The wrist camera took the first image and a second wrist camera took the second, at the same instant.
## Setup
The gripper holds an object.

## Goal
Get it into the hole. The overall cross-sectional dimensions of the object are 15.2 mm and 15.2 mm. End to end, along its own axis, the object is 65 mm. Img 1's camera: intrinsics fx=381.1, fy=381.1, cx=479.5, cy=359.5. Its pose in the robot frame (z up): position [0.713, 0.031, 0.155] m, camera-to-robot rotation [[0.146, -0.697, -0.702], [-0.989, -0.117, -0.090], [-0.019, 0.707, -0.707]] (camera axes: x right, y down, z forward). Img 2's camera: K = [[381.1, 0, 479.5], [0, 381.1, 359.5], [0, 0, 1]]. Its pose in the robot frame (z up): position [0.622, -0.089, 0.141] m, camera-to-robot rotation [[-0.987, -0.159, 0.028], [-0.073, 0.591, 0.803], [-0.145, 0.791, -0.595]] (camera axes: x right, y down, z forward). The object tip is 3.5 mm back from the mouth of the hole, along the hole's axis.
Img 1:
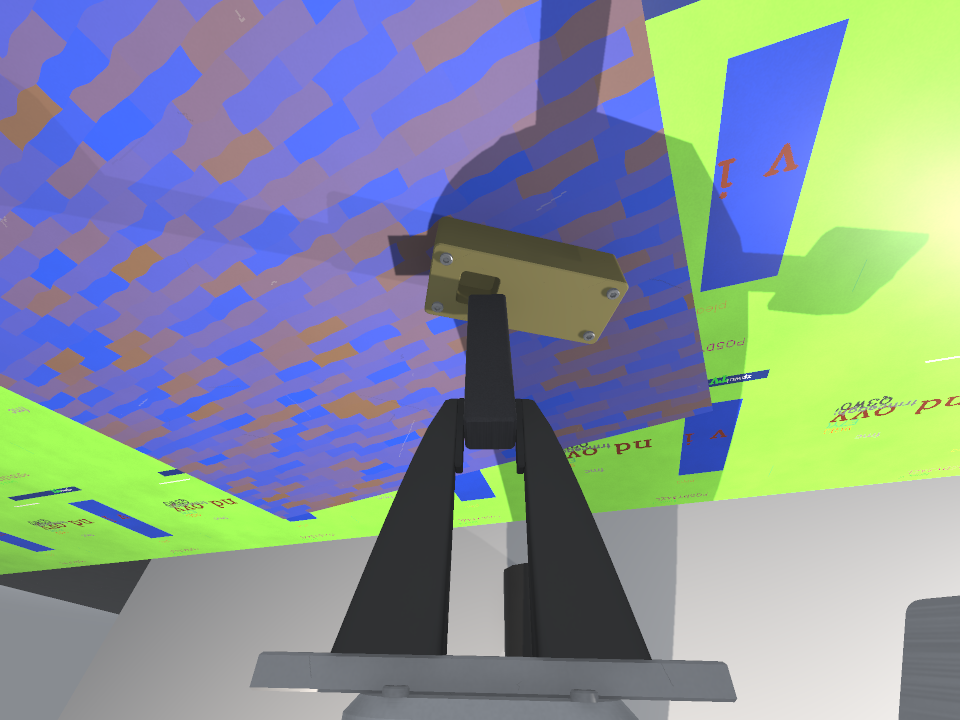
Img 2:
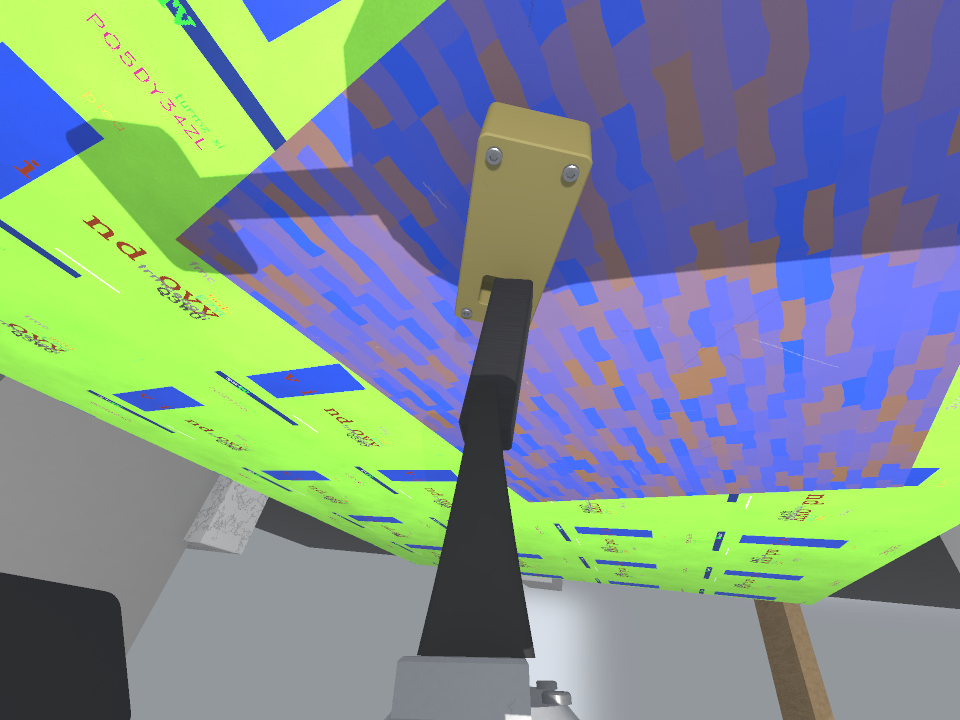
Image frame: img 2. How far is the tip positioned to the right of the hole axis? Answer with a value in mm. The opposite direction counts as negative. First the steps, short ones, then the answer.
Tip at [513, 292], hole at [499, 293]
Gap along the axis ≈ 3.5 mm
Pushed straight in, it lands at [514, 286]
Its miss has a component of 14.2 px to the right
Scale that way ≈ 2.44 px/mm
Offset = 14.2 / 2.44 = 5.8 mm
Answer: 5.8
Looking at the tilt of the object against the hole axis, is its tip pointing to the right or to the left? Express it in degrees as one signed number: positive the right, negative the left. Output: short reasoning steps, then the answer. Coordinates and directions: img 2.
Tip at [513, 292]
30 mm back along its center line: [502, 349]
If it were straight, that would be at [506, 350]
The difference has a component of 3.5 px to the left
At about 2.84 px/mm, that's 3.5 / 2.84 = 1.2 mm
Its tail end leans asin(1.2 / 30) = 2° that way, so its tip points to the right
Answer: 2
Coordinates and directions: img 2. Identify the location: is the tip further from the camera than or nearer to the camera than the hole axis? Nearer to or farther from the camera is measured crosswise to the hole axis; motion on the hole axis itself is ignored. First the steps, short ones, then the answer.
Img 2: tip at [513, 292], hole at [499, 293]
Img 1: tip at [487, 308], hole at [477, 290]
Let g be the gap along the axis, d the offset away from img 2's camera, and s the offset to the right in img 2
s ≈ 5.8 mm
In img 2 it looks -1.3 mm out along the axis: 0.69 g + 0.73 d - 0.02 s = -1.3
In img 1 it looks 4.4 mm across the axis (right is positive): -1.0 d - 0.09 s = 4.4
Solving: g = 3.5 mm, d = -4.9 mm
Answer: Nearer
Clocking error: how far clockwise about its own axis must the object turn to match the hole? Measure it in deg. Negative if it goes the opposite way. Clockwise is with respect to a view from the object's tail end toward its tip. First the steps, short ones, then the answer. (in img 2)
Across its tip, its midline runs from [497, 291] to [530, 293]
Matched to the hole, that would run from [497, 288] to [530, 296]
So it's rolled about 14° anticlockwise
Answer: 14
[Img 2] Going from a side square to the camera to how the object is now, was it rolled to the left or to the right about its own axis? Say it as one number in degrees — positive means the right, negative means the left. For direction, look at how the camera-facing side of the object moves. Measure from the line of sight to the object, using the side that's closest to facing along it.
-9
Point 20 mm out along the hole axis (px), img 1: [476, 321]
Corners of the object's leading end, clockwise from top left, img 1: [470, 295], [503, 294], [502, 321], [471, 321]
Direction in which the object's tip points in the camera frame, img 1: [0.00, -0.68, 0.73]
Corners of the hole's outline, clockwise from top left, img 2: [483, 274], [522, 283], [513, 310], [477, 302]
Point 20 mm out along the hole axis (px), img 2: [493, 329]
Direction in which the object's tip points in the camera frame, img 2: [0.18, -0.78, 0.60]
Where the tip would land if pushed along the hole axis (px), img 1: [487, 303]
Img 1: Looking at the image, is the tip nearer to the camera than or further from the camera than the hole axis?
Further
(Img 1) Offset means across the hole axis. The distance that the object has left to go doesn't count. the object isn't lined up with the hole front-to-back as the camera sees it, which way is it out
back, away from the camera
